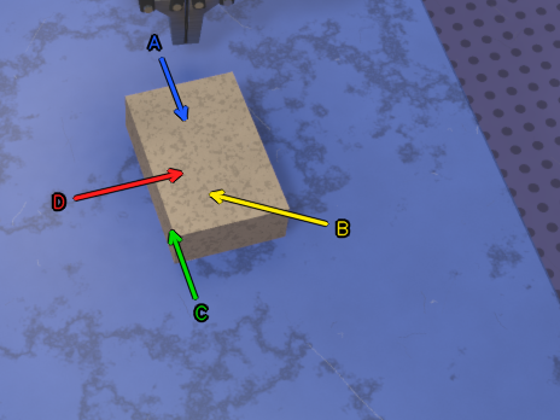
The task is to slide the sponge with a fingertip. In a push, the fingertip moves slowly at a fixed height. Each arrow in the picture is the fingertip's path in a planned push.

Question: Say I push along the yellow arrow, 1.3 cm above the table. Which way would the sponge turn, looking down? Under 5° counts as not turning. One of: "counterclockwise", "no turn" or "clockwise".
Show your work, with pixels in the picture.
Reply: The push goes from (326, 223) to (211, 194).
In the picture, it goes mostly left.
The center of mass is at (204, 165).
The push's line passes below the center of mass.
Pushing left, below the center of mass, turns it clockwise.
Answer: clockwise
